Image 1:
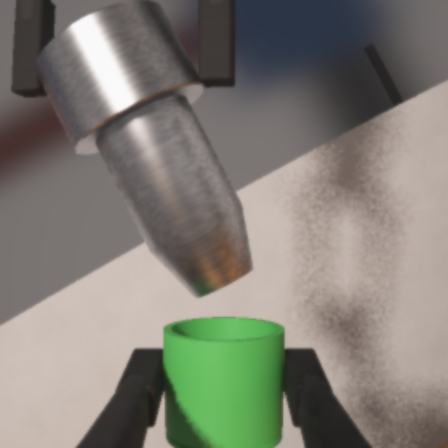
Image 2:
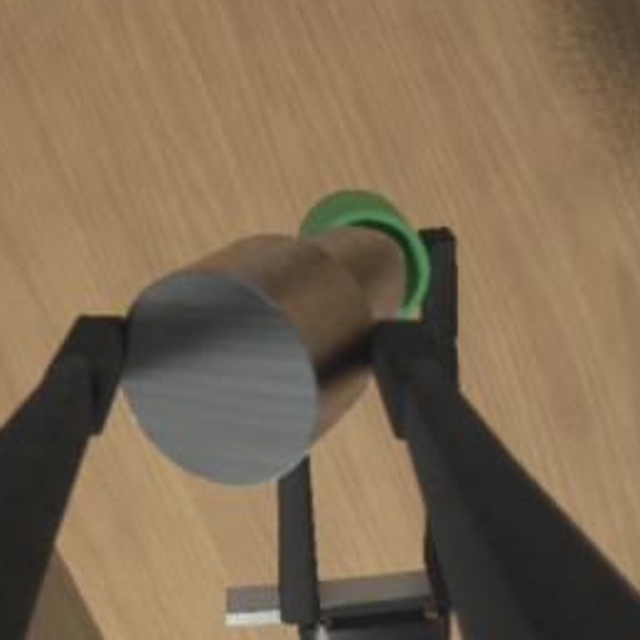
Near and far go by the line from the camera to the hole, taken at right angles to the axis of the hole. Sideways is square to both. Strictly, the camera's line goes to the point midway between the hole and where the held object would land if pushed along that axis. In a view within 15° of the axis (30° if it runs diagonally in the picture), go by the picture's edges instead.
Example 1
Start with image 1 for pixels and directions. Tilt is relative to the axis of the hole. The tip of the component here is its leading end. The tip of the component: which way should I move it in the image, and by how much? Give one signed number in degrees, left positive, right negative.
27°
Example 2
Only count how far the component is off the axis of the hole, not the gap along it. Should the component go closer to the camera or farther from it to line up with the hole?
Closer
